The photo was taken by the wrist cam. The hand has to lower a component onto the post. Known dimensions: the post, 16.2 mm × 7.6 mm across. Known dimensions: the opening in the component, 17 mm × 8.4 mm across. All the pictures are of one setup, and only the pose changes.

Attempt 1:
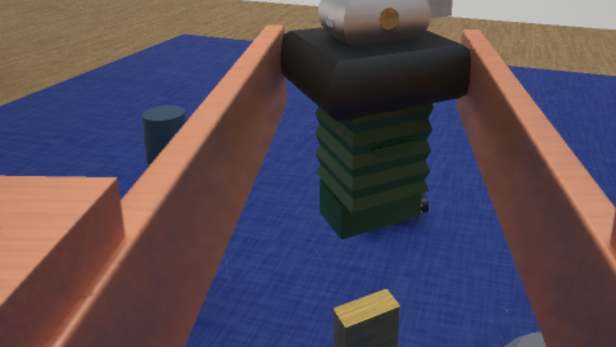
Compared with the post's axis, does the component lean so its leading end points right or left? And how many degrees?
Right, 0.1°
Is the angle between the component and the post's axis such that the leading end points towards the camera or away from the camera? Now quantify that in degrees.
0.0°
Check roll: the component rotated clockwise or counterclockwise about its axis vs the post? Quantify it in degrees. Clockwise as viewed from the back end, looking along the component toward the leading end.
0.0°
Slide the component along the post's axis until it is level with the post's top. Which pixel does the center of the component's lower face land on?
(368, 306)
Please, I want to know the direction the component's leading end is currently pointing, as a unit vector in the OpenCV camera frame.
[-0.03, 0.95, 0.31]

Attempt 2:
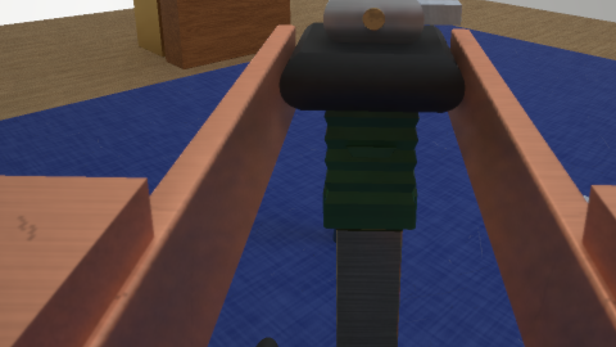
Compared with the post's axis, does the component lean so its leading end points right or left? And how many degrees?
0.0°
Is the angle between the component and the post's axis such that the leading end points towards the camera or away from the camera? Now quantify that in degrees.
0.0°
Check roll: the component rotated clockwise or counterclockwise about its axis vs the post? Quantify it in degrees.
0.0°
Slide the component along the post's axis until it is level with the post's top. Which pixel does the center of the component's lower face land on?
(369, 222)
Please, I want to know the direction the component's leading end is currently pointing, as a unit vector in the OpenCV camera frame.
[-0.03, 0.95, 0.31]

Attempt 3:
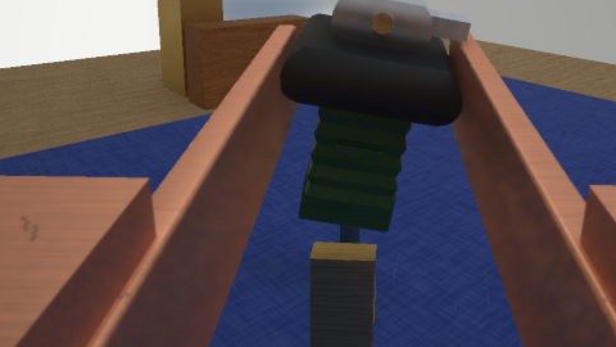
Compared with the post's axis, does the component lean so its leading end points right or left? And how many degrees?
Left, 8.7°
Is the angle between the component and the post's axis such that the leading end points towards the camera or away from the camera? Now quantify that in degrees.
Away, 7.3°
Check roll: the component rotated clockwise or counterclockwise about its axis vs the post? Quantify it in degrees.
Counterclockwise, 2.6°
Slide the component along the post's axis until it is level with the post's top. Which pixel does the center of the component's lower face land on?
(344, 247)
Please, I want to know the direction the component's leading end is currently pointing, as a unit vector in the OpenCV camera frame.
[-0.19, 0.92, 0.34]
